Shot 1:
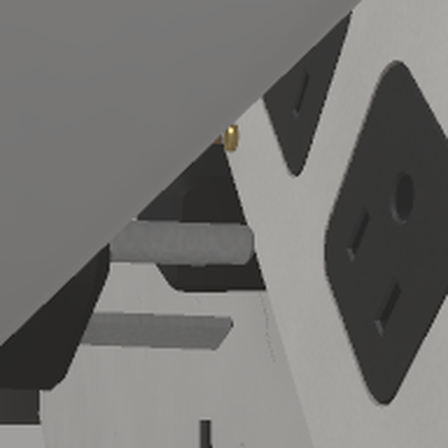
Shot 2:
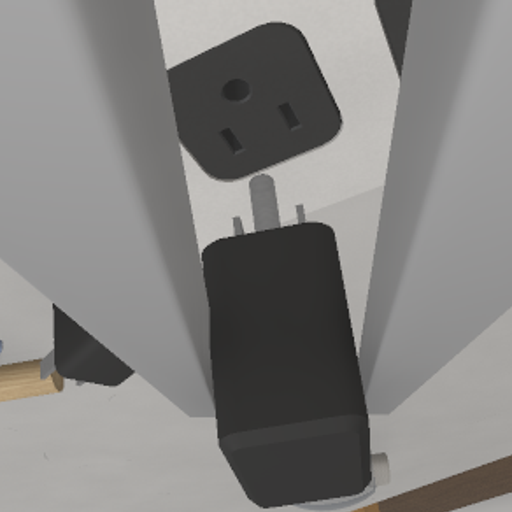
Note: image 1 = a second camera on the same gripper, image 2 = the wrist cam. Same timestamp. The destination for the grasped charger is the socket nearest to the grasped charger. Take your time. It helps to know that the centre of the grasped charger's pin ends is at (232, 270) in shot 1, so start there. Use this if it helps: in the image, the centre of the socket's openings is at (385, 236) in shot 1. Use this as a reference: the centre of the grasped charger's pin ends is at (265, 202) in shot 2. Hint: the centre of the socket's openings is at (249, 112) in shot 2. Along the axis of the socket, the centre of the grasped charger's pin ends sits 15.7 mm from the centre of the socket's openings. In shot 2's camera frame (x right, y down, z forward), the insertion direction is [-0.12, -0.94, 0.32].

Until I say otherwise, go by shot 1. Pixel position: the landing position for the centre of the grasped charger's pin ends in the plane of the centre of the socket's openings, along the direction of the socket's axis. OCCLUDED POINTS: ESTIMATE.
(363, 269)

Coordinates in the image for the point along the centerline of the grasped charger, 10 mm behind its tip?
(152, 266)

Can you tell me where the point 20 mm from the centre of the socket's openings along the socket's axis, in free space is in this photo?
(210, 238)

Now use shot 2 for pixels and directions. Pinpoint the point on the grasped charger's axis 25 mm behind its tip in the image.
(280, 309)

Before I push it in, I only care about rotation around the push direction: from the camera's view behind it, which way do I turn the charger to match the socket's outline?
Counterclockwise

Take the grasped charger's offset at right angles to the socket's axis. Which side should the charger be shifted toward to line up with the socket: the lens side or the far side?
the lens side

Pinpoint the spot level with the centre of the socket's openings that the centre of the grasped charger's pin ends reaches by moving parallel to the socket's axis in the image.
(256, 138)

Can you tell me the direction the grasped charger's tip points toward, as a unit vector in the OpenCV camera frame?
[-0.11, -0.91, 0.40]

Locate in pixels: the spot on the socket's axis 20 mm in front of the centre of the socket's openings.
(262, 198)

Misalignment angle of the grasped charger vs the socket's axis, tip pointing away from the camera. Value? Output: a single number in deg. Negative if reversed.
5

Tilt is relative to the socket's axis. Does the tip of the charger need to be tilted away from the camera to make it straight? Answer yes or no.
no

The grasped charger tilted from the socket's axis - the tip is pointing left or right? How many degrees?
0°

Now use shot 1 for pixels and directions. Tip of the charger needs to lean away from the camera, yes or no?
No

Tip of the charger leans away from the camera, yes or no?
Yes
